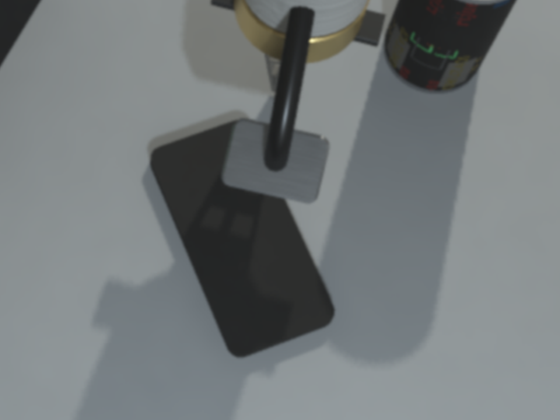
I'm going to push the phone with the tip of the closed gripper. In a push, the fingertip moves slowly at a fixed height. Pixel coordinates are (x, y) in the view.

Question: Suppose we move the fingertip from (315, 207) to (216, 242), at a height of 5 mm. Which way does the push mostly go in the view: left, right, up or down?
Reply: left

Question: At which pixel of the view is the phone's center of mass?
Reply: (239, 235)

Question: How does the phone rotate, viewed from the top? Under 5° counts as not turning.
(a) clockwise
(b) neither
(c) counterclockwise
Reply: b
